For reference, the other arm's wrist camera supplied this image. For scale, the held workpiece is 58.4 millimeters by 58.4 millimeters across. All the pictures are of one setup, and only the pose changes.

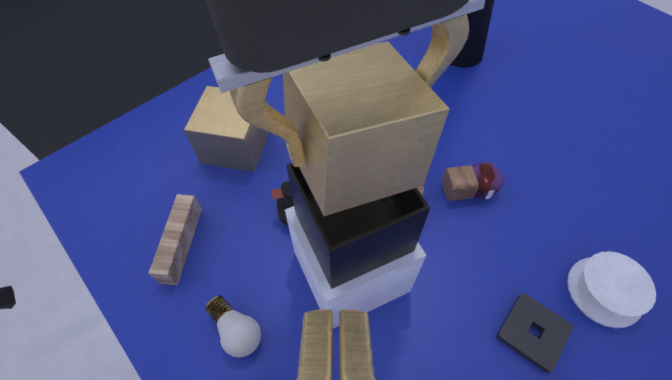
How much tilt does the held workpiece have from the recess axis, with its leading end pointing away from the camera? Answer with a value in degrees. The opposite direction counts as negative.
-8

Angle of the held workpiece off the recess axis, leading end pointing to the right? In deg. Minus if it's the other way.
-3

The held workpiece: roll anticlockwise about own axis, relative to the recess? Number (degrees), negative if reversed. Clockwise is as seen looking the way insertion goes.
-2

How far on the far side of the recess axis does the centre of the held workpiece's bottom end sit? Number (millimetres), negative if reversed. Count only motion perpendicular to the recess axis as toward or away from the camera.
4.7
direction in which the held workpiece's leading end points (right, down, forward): [-0.06, 0.64, 0.76]

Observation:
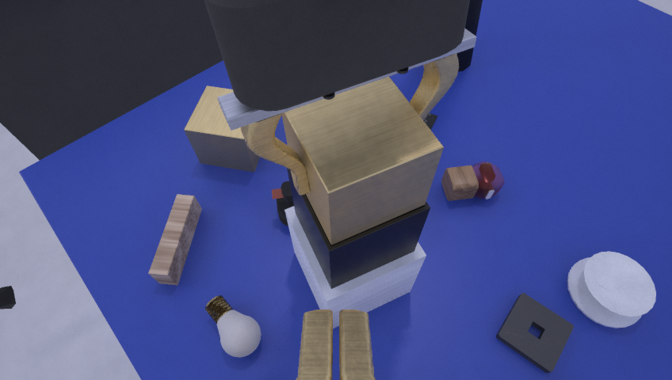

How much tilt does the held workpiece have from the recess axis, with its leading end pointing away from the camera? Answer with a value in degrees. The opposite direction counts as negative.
0

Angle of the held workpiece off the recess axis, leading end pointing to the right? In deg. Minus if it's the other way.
0

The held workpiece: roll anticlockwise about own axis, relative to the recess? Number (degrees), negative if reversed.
0

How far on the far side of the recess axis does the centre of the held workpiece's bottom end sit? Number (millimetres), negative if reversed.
-0.1
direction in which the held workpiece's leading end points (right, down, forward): [0.02, 0.53, 0.85]

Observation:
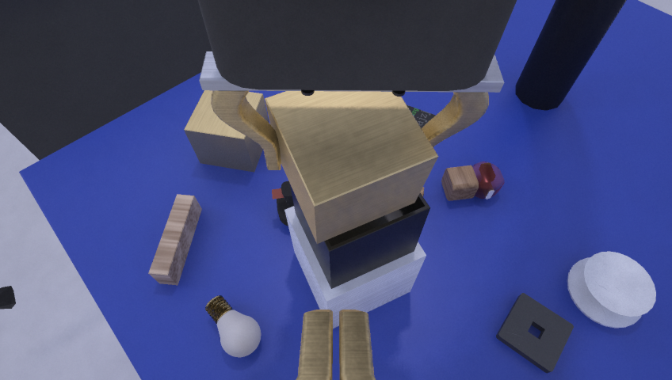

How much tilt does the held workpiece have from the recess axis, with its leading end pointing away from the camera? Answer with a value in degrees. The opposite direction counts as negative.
8

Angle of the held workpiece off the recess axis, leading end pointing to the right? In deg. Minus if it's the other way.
-2

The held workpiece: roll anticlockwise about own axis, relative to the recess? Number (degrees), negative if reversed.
-1

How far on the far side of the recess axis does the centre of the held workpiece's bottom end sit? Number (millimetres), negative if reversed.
-2.9
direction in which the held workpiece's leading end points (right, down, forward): [-0.02, 0.41, 0.91]

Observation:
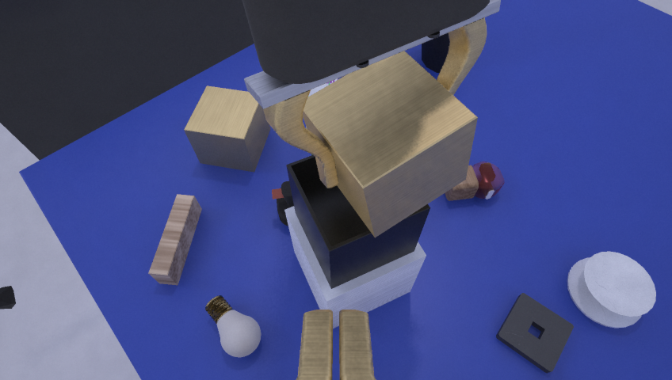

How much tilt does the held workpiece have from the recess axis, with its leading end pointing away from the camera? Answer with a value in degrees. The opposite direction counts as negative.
4

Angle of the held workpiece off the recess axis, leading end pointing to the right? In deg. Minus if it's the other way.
9

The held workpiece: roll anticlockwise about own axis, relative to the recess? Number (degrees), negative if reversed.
6

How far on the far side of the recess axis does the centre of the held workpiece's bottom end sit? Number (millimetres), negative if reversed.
3.7
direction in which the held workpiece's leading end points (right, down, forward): [0.17, 0.48, 0.86]

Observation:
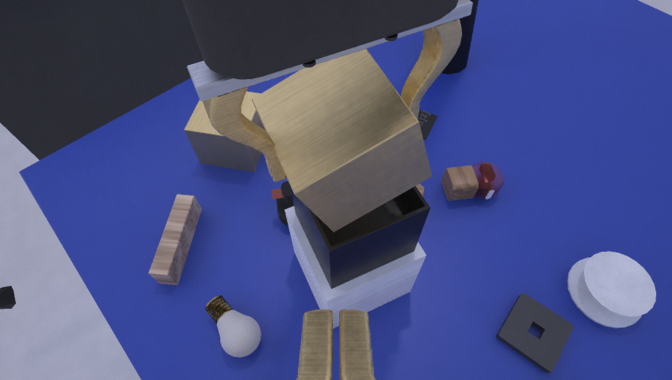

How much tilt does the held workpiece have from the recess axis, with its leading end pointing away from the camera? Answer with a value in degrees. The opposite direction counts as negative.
10

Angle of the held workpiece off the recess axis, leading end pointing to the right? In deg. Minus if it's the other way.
17

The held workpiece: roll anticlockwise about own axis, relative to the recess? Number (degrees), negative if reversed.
-1

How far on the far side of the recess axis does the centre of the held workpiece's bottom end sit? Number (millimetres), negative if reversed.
2.4
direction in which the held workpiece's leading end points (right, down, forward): [0.30, 0.39, 0.87]

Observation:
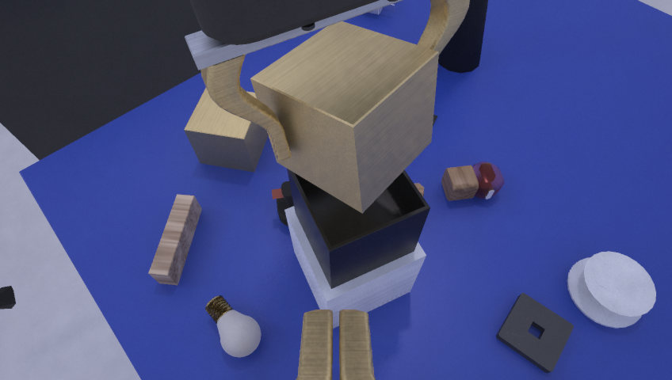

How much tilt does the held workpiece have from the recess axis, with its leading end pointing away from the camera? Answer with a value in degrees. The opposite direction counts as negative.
-8

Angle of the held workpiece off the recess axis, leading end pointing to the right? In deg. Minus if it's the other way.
7

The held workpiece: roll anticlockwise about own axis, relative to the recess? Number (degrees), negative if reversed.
25

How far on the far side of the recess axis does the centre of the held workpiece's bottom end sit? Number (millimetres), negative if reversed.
1.6
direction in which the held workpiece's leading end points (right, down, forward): [0.11, 0.65, 0.75]

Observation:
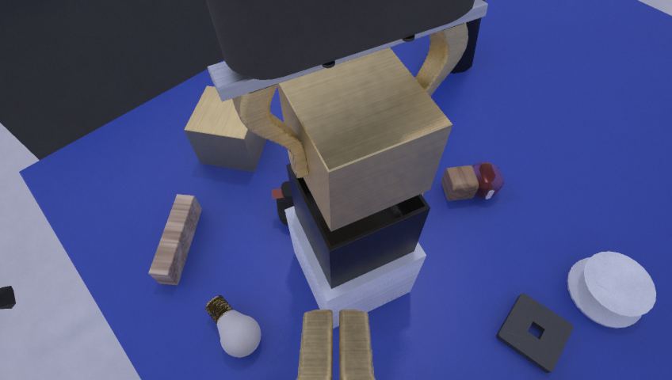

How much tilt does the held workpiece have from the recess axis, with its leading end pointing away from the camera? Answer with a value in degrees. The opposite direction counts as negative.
0

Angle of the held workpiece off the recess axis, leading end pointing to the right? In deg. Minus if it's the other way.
0

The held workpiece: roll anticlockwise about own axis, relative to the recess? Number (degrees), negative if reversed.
0

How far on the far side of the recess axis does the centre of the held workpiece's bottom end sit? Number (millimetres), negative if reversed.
0.0
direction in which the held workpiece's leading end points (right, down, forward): [0.01, 0.53, 0.85]

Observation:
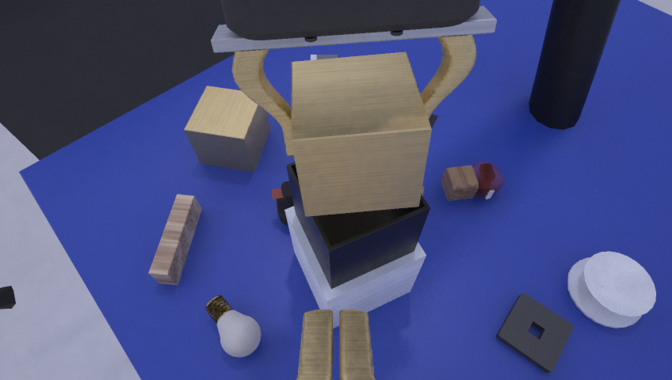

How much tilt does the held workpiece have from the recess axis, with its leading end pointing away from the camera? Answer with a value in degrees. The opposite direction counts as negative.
-8

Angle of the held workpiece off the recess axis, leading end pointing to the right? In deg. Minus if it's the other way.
3

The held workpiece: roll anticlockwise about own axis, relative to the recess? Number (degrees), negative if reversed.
-21

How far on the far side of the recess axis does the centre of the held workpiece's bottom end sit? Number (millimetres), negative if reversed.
0.0
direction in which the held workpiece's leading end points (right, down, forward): [0.05, 0.64, 0.77]
